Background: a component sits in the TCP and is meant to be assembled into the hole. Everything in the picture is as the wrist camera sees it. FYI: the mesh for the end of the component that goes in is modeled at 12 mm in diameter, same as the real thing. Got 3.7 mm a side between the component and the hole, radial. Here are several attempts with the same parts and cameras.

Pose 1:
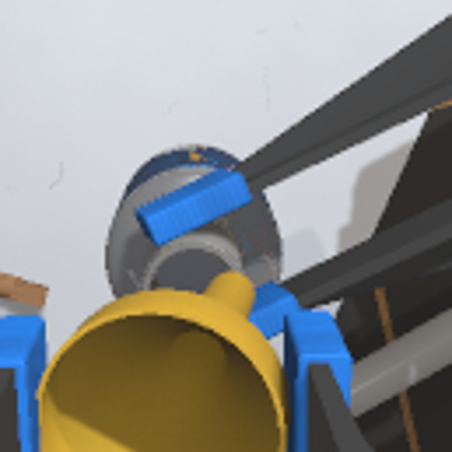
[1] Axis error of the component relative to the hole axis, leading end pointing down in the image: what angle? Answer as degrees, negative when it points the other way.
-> -2
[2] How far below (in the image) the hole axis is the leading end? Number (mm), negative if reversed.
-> -4.1
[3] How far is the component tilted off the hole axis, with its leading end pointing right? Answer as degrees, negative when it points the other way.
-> 10

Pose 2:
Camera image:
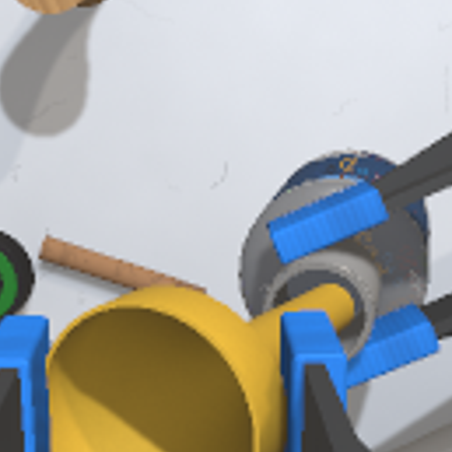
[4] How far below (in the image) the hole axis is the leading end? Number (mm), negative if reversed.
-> -4.0
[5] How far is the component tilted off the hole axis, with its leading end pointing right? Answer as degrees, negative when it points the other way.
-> 16
